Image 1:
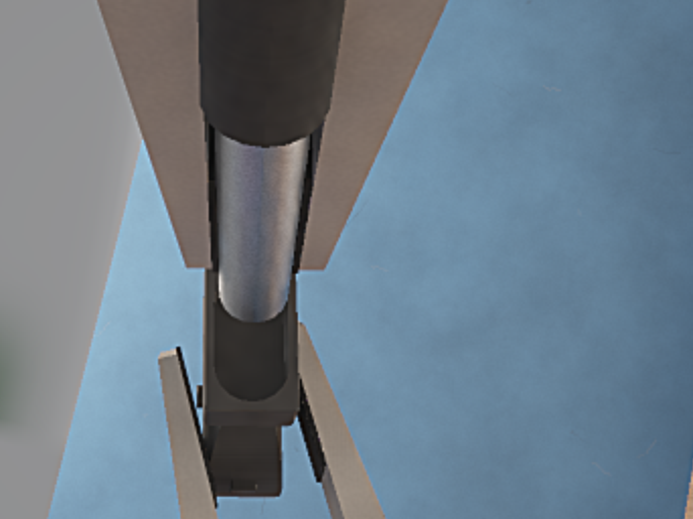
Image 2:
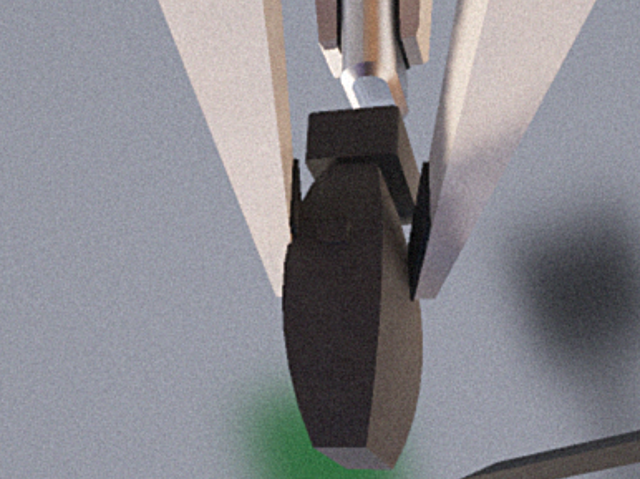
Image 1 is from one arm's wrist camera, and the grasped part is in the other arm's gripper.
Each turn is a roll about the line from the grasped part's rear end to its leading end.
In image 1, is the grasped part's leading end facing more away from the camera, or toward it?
Toward

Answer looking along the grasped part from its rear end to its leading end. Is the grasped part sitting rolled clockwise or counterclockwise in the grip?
Counterclockwise

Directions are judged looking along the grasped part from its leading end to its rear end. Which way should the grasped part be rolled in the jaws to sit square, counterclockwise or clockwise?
Counterclockwise

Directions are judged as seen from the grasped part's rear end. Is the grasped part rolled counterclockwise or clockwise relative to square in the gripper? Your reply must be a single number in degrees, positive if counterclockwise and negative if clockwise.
14
